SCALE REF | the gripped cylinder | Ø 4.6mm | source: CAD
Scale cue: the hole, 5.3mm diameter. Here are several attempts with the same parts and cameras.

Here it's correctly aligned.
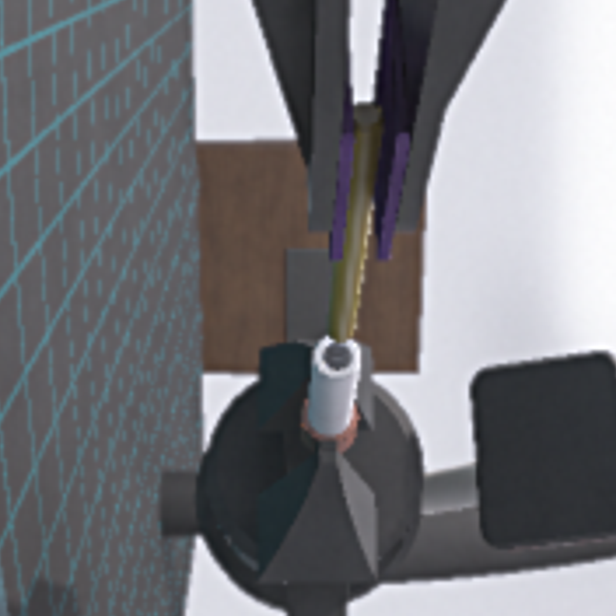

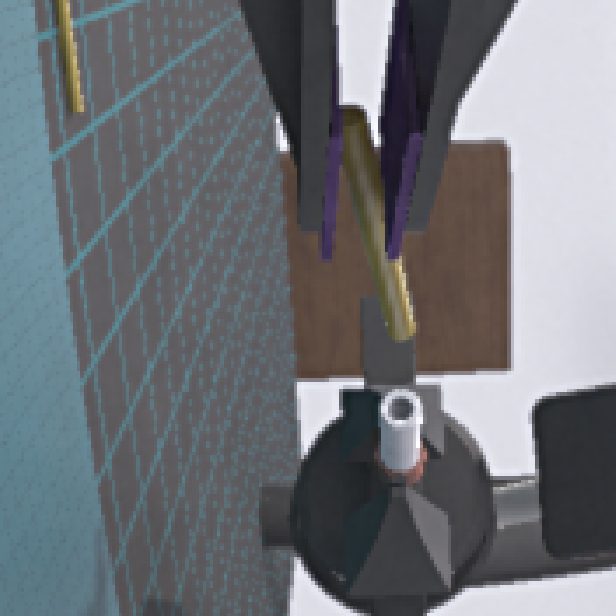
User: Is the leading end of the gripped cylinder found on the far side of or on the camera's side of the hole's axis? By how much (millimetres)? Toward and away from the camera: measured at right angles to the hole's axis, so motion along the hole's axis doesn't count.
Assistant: 2 mm to the camera's side
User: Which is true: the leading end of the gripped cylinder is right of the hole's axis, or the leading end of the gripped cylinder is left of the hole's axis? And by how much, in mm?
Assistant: 0 mm
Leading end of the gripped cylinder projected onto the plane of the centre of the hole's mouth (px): (400, 419)
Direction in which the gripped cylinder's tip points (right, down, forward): [0.20, 0.51, 0.84]
